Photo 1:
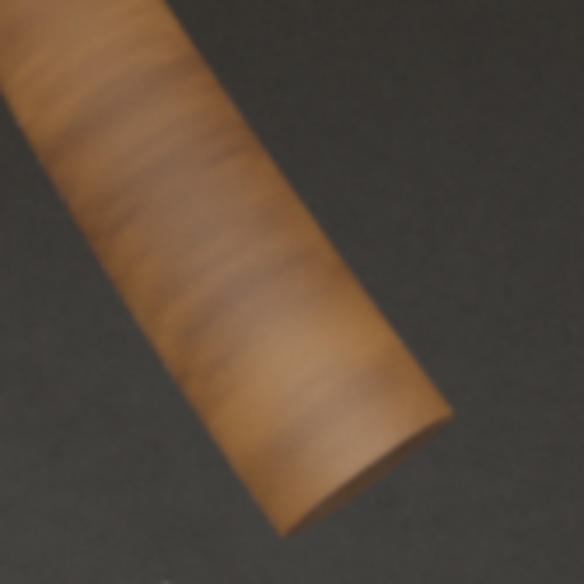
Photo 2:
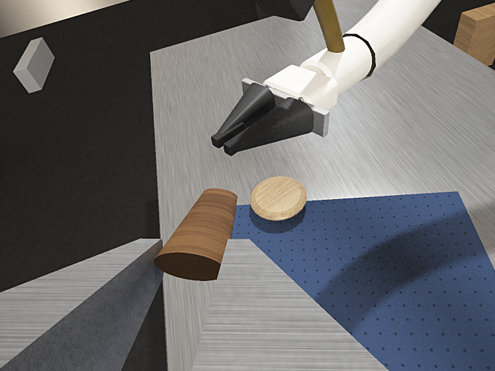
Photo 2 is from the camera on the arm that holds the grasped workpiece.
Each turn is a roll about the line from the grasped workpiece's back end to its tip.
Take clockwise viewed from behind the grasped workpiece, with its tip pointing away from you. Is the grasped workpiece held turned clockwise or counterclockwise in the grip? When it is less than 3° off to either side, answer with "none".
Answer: Clockwise
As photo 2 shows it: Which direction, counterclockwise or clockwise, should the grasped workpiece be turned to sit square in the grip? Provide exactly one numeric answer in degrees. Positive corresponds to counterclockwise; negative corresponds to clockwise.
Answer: 9.4
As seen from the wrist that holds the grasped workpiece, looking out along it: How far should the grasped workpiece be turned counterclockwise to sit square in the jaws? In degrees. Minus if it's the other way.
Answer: 9.4
